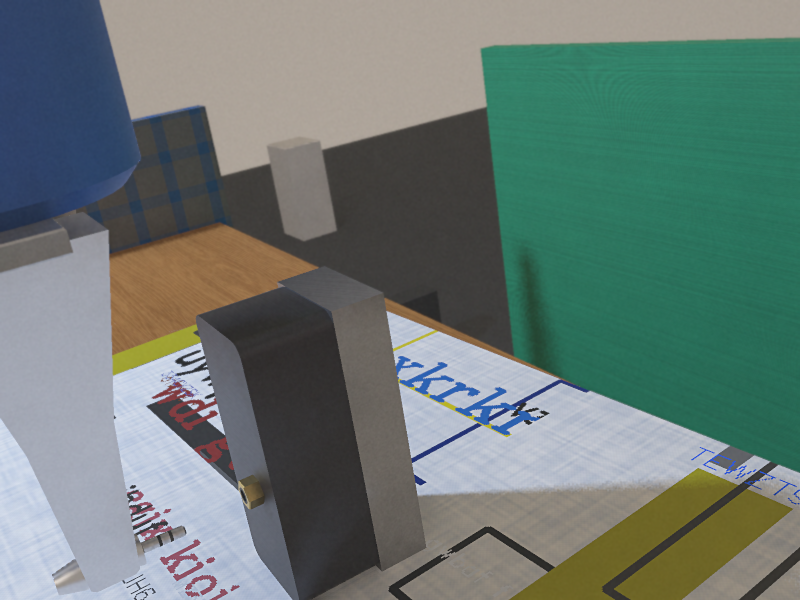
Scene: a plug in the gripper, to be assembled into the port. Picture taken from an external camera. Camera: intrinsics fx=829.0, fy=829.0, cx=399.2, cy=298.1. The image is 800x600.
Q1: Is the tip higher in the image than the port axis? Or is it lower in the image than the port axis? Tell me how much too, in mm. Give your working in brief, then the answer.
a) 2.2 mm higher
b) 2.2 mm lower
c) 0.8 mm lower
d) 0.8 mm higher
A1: Tip at [185, 529], port at [243, 495]
Gap along the axis ≈ 20.4 mm
Pushed straight in, it lands at [245, 502]
Its miss has a component of 6.9 px down in the image
Scale that way ≈ 3.13 px/mm
Offset = 6.9 / 3.13 = 2.2 mm
=> b
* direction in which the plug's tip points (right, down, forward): [0.85, -0.28, 0.45]
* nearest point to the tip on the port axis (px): [183, 522]
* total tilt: 2°
